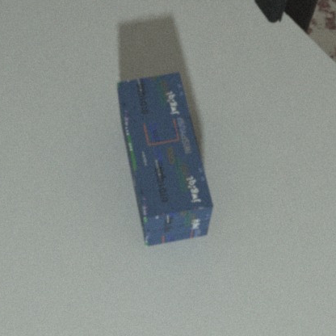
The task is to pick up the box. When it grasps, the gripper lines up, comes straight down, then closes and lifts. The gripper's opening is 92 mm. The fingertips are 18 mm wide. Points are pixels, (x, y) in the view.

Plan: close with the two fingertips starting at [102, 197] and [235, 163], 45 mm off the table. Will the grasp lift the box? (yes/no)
yes
